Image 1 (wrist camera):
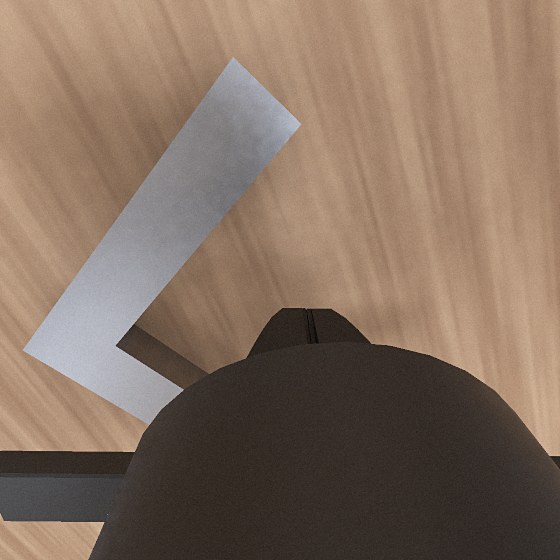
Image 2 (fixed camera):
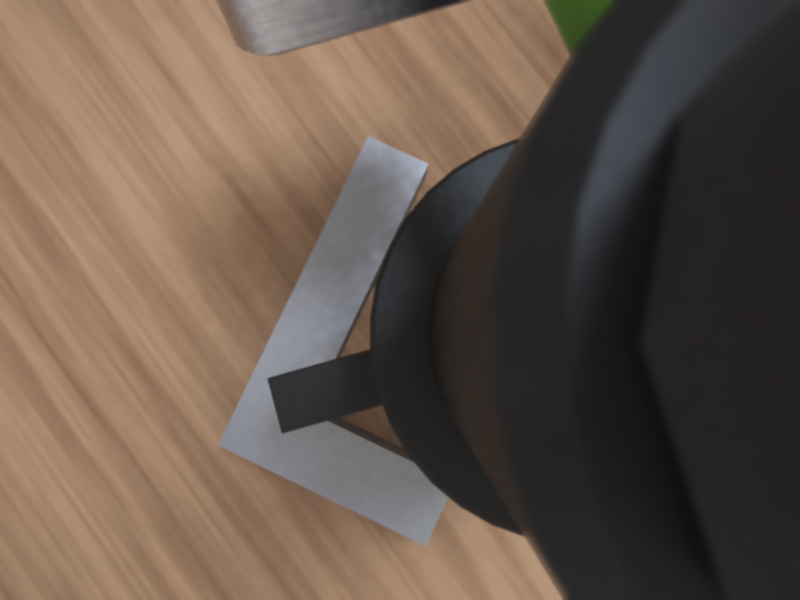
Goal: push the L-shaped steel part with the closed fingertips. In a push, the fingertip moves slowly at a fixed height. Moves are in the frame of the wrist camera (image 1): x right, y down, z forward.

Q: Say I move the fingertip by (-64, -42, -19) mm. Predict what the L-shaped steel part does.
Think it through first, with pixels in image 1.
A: The push goes from (306, 316) to (115, 194).
In image 1, it goes mostly left.
The center of mass is at (157, 296).
The push's line passes above the center of mass.
Pushing left, above the center of mass, turns it counterclockwise.
Answer: It slides, and turns counterclockwise by about 30° (seen from above).

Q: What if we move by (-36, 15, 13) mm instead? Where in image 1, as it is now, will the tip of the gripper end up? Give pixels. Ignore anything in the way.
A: (216, 350)

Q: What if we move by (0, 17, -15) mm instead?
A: (309, 370)
